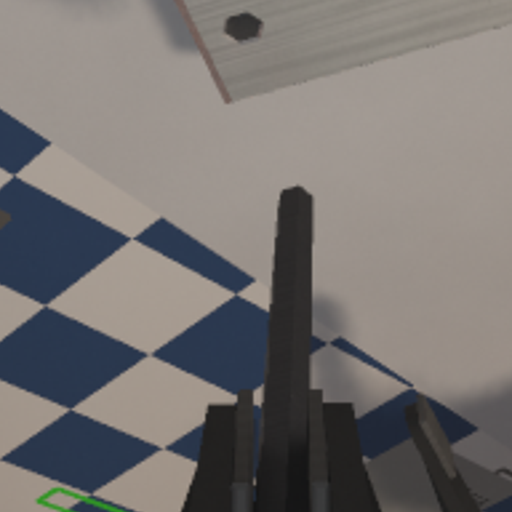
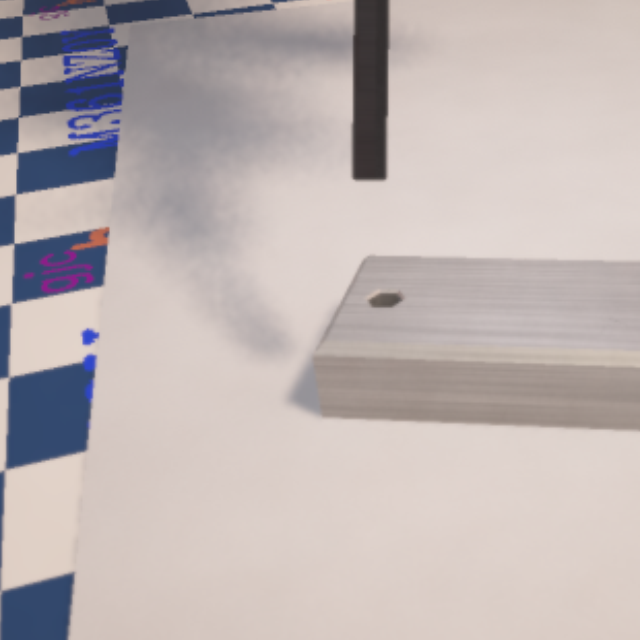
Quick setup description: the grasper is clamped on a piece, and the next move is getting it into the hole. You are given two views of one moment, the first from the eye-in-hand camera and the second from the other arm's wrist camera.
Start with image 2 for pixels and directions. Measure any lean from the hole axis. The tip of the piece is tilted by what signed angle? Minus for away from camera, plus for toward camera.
+21°
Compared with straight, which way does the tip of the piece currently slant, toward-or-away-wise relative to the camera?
Toward the camera
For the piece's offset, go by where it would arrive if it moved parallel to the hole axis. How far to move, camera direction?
12 mm away from the camera.
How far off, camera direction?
12 mm too close to the camera.
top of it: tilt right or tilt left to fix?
left
